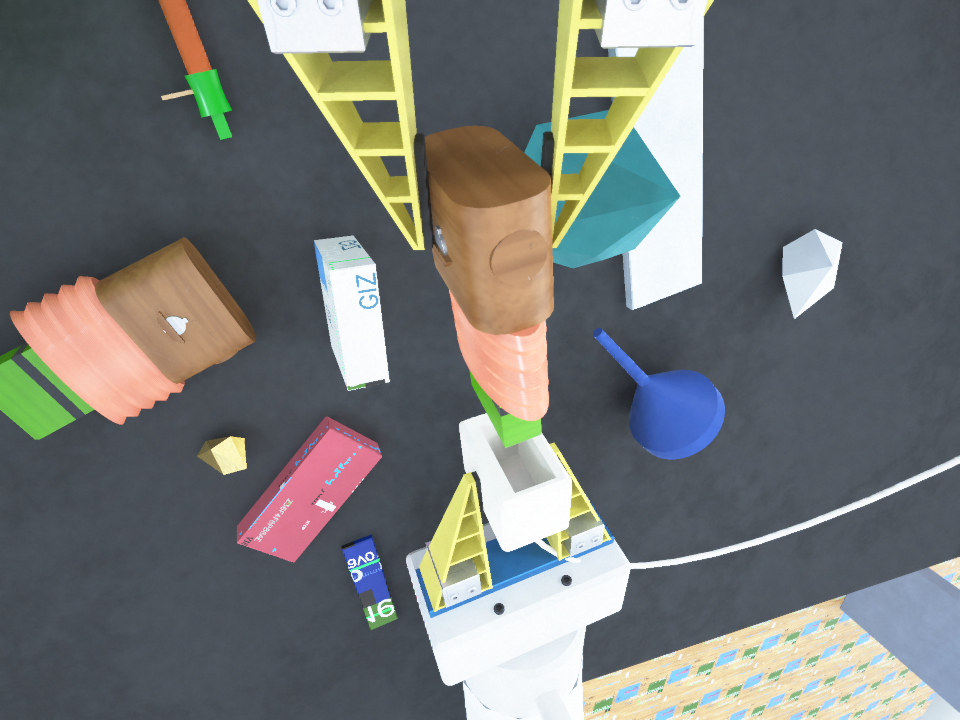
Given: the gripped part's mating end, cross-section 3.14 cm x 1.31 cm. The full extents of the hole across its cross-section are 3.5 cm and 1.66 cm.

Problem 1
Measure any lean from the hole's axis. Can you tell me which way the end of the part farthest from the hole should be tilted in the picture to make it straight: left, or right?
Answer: Right

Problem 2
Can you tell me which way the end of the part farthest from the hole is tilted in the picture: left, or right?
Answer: Left

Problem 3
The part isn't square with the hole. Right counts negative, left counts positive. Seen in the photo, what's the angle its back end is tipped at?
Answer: 3°

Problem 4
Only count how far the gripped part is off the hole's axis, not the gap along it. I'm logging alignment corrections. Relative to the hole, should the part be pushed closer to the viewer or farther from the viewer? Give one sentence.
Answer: It should be pushed farther from the viewer.

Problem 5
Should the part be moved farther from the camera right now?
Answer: Yes

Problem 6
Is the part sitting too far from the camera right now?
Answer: No

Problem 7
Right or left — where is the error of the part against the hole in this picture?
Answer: Left

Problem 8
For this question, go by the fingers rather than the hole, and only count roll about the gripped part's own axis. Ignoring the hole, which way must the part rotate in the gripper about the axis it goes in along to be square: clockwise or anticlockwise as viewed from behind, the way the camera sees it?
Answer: clockwise
